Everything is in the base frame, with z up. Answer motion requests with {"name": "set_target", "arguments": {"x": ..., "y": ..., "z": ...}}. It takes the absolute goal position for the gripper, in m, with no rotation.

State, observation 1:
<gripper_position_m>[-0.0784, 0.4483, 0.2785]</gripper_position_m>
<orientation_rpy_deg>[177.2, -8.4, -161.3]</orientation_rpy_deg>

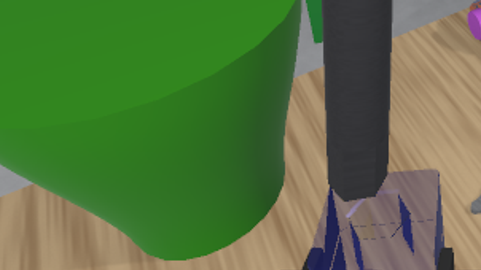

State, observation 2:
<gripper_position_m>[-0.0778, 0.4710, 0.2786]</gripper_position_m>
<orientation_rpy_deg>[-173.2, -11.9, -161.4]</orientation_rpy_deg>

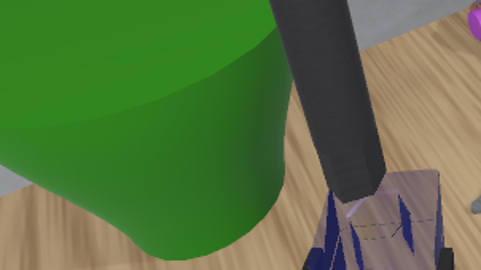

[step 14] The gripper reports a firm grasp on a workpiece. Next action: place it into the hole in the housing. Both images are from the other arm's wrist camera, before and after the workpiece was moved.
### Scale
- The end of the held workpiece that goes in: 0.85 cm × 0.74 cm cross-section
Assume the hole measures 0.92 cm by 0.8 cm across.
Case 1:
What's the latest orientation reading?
[-173.2, -11.9, -161.4]
